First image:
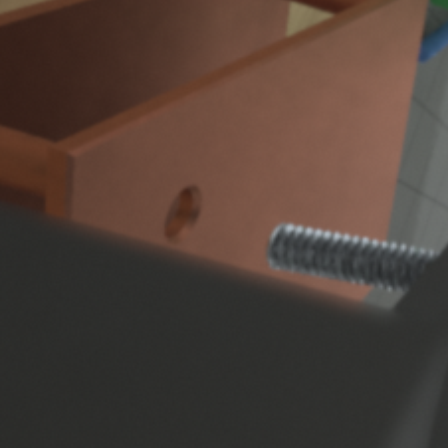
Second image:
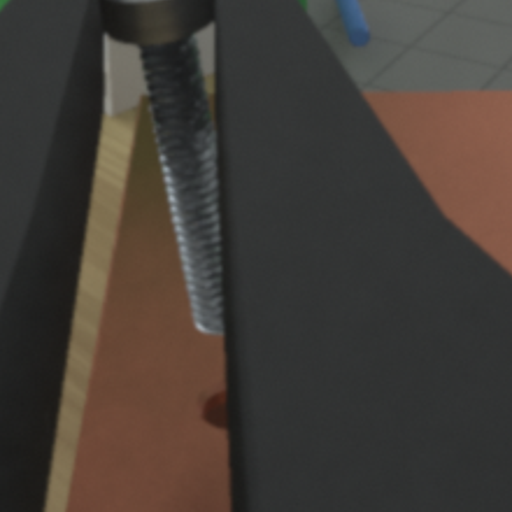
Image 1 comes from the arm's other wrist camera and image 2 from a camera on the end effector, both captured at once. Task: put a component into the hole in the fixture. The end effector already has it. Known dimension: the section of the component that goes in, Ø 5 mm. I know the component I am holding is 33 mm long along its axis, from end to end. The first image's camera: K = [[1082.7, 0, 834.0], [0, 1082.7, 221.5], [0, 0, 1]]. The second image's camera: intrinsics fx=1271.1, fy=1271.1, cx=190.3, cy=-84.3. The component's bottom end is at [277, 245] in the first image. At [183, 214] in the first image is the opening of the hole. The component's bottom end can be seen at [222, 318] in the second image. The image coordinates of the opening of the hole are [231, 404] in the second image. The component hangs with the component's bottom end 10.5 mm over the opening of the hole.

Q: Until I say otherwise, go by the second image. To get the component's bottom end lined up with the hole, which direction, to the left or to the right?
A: right

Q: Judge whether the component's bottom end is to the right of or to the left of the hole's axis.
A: left

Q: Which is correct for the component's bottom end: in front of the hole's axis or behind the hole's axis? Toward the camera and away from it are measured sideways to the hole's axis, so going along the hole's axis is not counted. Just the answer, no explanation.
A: in front

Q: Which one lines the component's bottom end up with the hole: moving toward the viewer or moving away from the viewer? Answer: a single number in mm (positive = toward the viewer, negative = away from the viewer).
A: -1.4

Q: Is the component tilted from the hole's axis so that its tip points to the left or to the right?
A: right

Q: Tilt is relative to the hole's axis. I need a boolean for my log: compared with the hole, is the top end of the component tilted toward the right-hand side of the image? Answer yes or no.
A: no

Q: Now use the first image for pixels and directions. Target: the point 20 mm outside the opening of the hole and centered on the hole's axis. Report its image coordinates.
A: [372, 271]

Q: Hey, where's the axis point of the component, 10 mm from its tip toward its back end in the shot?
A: [373, 263]

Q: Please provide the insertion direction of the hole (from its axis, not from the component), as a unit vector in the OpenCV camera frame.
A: [-0.95, -0.30, -0.08]

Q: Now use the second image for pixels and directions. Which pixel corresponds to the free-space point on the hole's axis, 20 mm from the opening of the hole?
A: [226, 215]

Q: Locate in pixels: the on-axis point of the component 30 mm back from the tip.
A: [160, 9]

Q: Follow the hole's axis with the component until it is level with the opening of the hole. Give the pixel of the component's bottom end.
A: [225, 416]

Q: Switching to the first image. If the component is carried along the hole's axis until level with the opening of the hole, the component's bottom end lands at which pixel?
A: [175, 215]

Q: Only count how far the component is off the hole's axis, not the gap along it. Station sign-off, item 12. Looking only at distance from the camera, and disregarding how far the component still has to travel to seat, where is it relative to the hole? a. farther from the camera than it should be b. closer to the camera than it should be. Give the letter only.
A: b
